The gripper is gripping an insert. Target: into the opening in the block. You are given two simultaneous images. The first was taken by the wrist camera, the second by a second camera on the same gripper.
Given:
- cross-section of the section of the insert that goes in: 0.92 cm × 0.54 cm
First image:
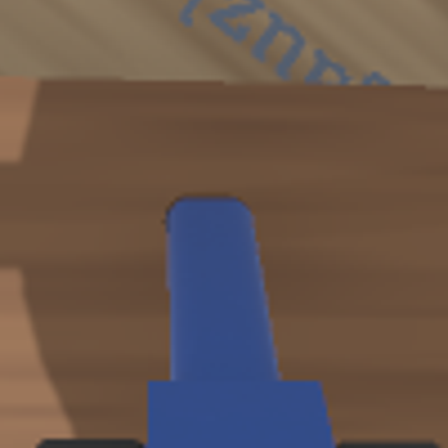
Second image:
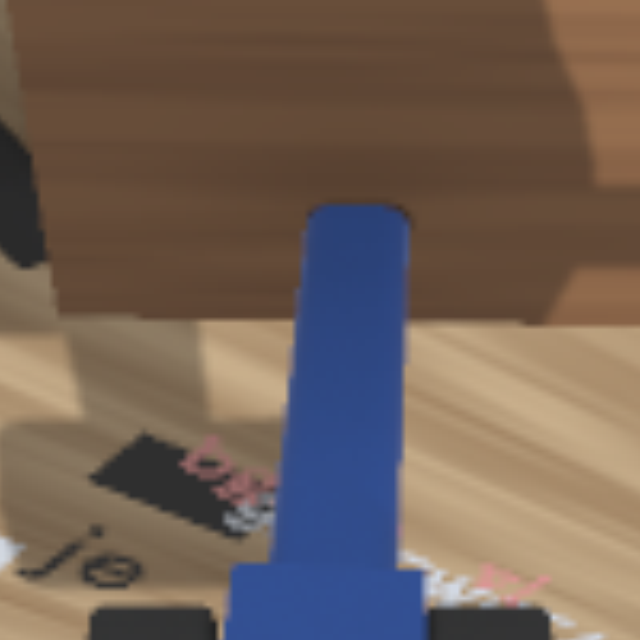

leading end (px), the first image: (210, 222)
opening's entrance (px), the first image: (208, 222)
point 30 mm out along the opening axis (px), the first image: (207, 242)
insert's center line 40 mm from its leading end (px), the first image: (226, 390)
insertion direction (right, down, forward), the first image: [-0.07, -0.25, 0.97]
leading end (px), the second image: (357, 230)
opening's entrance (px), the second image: (359, 221)
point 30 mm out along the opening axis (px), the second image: (356, 505)
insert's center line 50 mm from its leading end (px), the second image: (329, 624)
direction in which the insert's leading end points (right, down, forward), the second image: [0.05, -0.55, 0.83]
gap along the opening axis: 1 mm
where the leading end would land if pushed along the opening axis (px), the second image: (357, 221)
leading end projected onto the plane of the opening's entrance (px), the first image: (210, 222)

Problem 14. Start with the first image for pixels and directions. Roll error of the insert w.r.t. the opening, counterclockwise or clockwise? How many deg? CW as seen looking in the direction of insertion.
0.0°

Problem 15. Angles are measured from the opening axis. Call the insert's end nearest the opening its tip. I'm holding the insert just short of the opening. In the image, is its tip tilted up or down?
Up

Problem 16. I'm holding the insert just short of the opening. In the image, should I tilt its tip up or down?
Down
